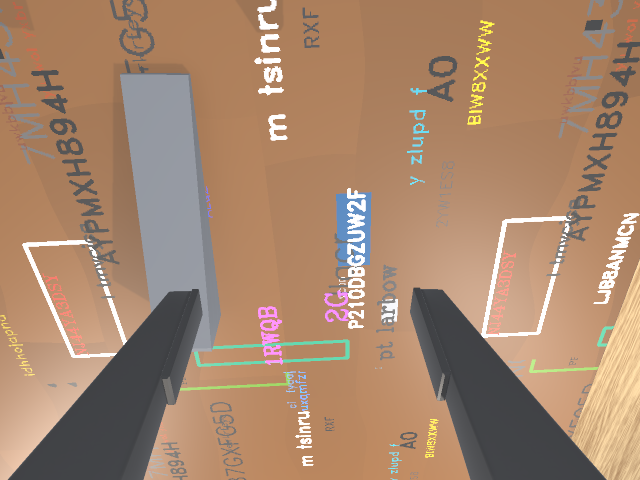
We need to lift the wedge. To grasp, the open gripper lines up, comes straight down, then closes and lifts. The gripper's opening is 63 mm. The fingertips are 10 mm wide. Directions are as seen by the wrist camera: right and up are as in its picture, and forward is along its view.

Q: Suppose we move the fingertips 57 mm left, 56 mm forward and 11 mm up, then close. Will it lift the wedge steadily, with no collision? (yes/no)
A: yes

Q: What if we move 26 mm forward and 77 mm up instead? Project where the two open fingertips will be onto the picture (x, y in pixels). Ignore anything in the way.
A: (220, 75) and (396, 76)

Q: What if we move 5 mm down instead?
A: (201, 317) and (411, 315)

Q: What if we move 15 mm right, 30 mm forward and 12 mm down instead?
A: (263, 322) and (435, 321)
